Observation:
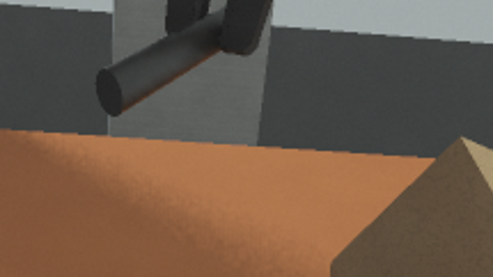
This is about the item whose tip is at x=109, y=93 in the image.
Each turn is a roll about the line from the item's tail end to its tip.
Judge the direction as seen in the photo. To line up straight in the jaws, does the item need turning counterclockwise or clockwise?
Clockwise
